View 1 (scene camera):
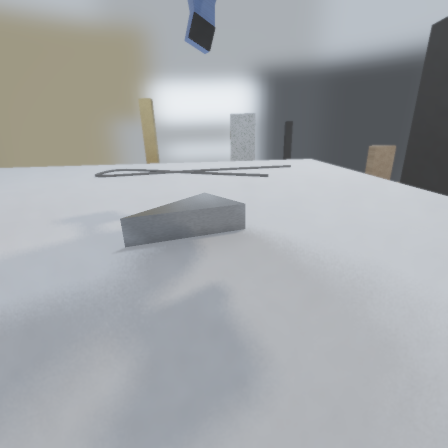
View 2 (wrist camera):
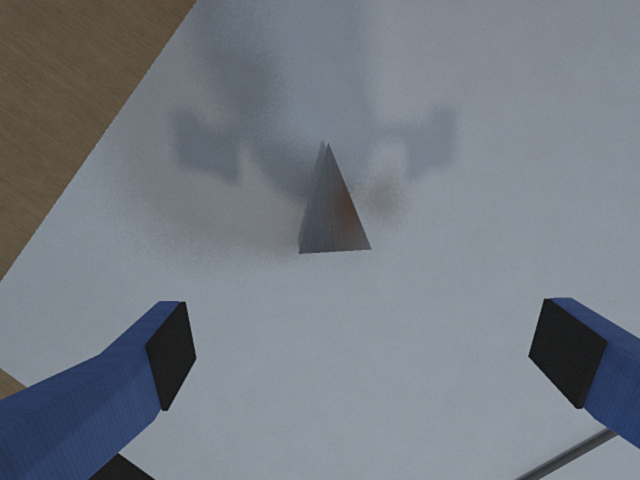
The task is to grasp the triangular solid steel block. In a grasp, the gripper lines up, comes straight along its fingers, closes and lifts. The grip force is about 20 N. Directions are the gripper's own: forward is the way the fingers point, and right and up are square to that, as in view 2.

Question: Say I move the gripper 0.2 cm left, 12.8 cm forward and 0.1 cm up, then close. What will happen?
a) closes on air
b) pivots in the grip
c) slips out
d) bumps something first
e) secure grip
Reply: e

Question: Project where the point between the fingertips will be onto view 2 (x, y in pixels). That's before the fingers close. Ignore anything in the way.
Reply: (336, 217)

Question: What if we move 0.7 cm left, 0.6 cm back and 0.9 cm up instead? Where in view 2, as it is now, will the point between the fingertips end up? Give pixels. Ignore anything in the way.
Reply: (341, 317)

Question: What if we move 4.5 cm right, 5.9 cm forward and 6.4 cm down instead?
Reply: (425, 359)
